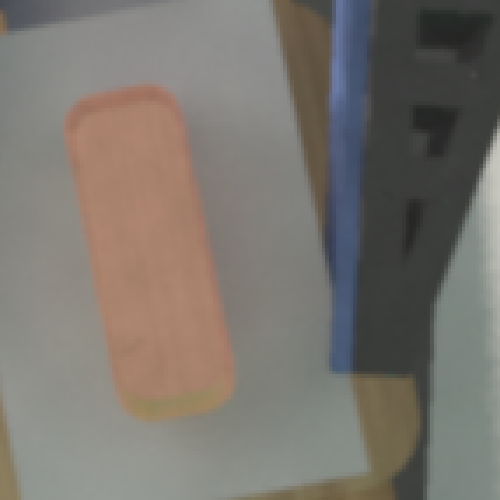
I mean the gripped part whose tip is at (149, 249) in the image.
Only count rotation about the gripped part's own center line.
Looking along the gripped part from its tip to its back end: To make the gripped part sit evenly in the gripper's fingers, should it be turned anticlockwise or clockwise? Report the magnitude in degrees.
clockwise, 15°
